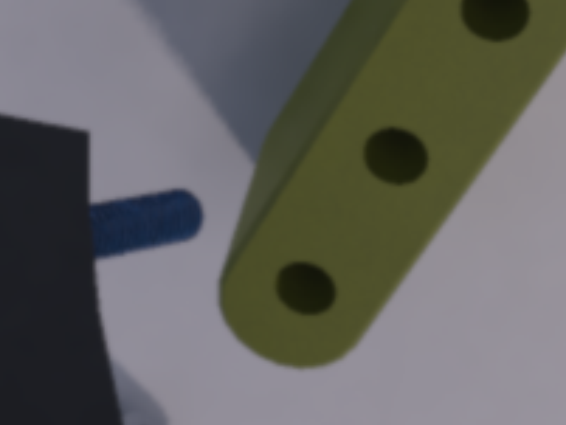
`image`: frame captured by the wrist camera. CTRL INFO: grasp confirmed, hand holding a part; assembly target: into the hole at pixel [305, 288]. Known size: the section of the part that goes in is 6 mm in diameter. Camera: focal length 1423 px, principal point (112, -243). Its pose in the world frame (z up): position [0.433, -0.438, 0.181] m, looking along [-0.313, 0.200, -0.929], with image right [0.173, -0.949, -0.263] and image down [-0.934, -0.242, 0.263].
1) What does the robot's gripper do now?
Swing the part's rear end 28° to the right and 17° further from the camera, pivoting on its tip. Move the part 15.9 mm to the right and 9.0 mm further from the camera. Then slide it straight in.
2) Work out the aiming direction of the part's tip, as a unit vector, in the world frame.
[-0.27, -0.45, -0.85]
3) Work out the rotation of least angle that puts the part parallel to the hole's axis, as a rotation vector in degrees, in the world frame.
[27, -16, 0]
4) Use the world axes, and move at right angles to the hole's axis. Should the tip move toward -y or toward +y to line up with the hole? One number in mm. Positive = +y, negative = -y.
-15.5
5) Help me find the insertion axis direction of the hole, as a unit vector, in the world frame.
[0.00, 0.00, -1.00]
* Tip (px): (183, 214)
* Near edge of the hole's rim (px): (313, 263)
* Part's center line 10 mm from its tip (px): (132, 224)
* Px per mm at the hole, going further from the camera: 7.0
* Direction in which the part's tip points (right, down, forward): [0.60, 0.14, 0.78]
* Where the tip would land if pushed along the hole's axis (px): (196, 181)
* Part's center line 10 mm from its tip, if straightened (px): (164, 266)
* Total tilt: 32°
